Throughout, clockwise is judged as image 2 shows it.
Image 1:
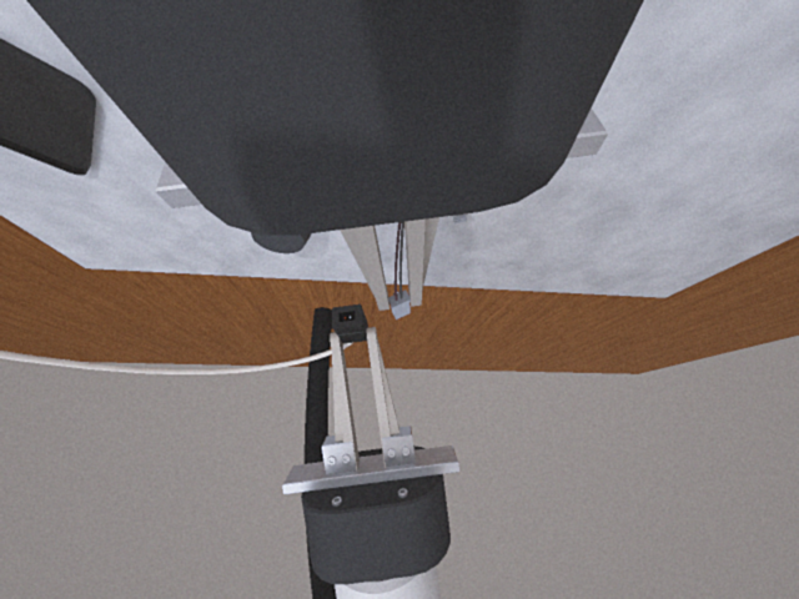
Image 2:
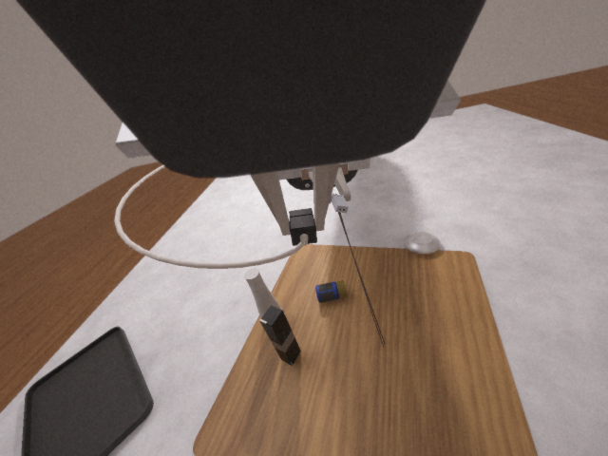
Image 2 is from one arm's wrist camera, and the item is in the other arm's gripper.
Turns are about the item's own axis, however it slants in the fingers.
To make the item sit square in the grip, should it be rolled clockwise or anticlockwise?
anticlockwise
